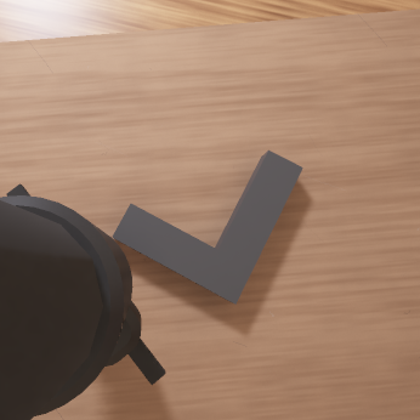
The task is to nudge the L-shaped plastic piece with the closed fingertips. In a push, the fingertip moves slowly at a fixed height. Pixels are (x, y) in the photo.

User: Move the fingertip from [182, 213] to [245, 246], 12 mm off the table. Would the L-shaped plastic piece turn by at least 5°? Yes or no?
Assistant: No
